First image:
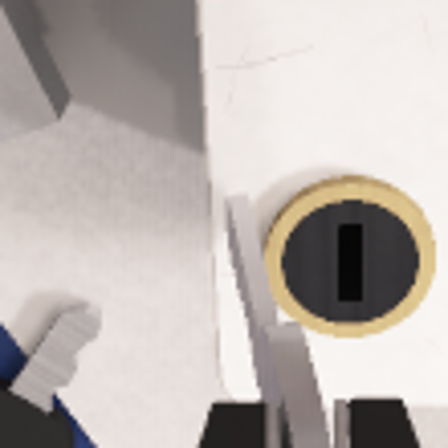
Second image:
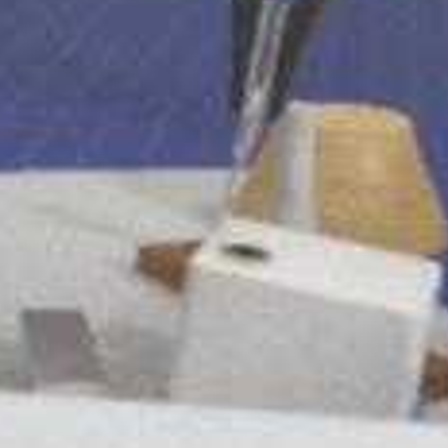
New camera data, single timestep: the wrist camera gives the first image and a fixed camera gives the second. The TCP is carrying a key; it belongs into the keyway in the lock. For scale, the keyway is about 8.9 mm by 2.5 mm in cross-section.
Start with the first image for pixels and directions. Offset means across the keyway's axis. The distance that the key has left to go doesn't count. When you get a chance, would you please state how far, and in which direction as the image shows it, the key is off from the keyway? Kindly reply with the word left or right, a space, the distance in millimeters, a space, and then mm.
left 11.8 mm
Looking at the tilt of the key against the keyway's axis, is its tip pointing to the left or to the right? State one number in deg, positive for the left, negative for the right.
8
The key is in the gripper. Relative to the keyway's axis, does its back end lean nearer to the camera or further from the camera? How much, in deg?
Further, 8 deg
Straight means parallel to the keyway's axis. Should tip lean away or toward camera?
away
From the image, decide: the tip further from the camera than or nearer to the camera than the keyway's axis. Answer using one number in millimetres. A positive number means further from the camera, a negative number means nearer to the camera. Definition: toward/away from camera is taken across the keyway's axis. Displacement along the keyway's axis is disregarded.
-6.8
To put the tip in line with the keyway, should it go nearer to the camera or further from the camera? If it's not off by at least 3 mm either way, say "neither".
Further
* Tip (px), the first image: (235, 213)
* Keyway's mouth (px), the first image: (350, 263)
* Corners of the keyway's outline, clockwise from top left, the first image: (338, 224), (362, 224), (362, 300), (338, 301)
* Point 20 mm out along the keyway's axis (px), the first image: (356, 361)
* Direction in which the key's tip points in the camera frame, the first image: [-0.15, -0.70, 0.70]
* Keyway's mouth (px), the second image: (246, 251)
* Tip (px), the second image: (216, 233)
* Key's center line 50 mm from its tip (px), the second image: (261, 94)
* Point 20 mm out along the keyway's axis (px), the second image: (257, 191)
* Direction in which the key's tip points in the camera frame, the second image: [-0.30, 0.91, 0.28]
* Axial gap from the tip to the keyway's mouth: 1.8 mm
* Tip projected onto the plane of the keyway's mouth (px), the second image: (215, 238)
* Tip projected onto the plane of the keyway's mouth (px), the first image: (235, 205)
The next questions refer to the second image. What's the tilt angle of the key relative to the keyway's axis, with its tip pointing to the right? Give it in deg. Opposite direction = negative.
-7
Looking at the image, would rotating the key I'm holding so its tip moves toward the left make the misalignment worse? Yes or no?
Yes
